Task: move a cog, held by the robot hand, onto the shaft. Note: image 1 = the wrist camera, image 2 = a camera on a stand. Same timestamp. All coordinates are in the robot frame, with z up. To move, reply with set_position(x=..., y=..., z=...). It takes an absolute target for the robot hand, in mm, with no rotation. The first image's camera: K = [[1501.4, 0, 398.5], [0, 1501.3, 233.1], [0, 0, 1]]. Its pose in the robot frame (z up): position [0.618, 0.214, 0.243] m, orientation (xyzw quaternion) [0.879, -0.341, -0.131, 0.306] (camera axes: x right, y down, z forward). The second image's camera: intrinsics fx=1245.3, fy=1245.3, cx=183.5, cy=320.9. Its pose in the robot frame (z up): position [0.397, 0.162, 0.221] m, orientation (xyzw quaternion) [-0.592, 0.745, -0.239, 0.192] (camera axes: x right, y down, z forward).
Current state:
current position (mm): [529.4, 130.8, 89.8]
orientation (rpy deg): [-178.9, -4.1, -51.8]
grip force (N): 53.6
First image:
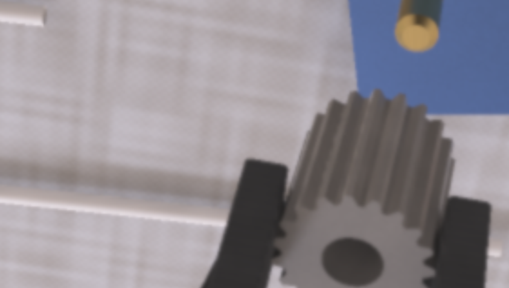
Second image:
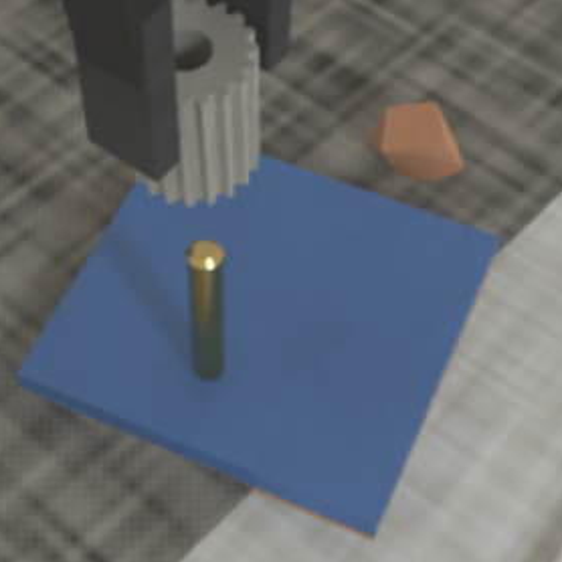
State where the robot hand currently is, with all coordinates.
[529.4, 130.8, 89.8]

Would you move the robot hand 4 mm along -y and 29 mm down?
set_position(x=529.4, y=126.8, z=60.8)
